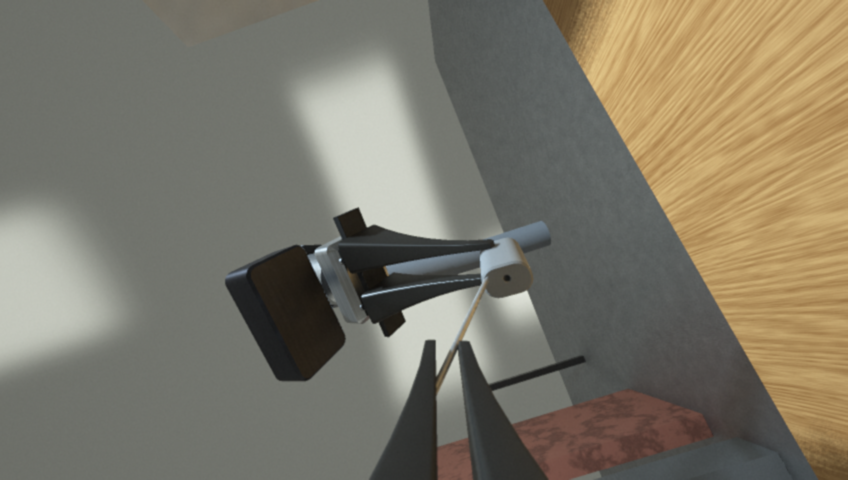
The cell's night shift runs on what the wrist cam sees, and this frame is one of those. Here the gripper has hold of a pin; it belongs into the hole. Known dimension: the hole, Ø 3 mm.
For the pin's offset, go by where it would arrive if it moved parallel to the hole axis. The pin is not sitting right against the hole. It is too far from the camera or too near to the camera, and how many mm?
Too near to the camera, by 3 mm.
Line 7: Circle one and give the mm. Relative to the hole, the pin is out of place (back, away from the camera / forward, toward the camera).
Forward, toward the camera, 3 mm
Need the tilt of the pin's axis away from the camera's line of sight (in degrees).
34.6
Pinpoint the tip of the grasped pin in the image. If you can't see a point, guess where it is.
(488, 276)
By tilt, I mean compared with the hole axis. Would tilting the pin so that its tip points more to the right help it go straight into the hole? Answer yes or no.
no
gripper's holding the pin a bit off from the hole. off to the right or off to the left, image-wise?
to the left
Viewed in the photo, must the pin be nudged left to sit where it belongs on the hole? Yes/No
No
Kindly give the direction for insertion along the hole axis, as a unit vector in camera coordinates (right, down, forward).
[0.14, -0.28, 0.95]
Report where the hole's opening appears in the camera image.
(507, 278)
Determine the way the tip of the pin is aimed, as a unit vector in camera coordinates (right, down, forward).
[0.40, -0.42, 0.81]
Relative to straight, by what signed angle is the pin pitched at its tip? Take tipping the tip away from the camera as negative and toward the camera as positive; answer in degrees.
+6.7°
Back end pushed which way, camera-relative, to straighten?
Toward the camera.
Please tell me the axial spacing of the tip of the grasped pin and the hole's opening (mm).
0
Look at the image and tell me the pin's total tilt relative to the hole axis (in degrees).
19.0
